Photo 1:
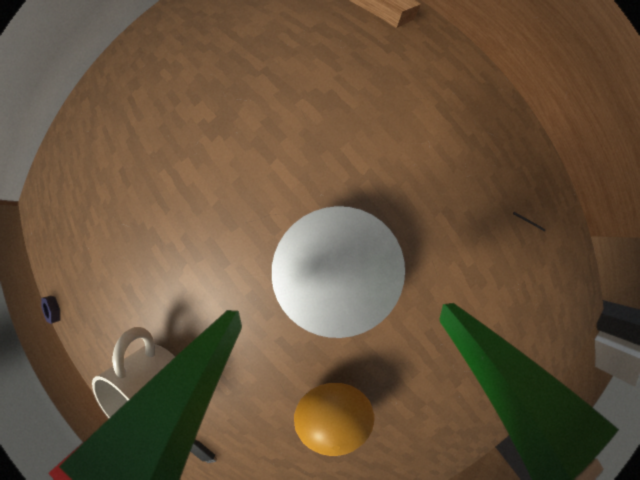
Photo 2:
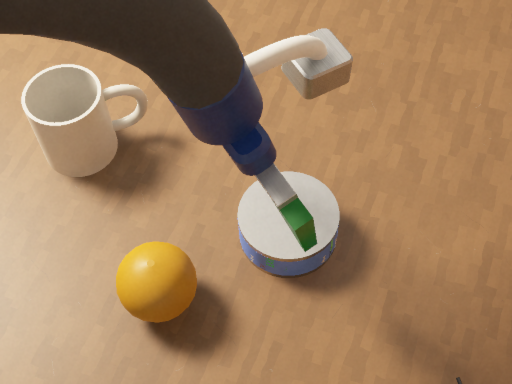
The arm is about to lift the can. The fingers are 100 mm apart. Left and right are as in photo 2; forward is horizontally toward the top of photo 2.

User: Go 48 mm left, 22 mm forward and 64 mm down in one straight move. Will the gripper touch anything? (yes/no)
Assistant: yes
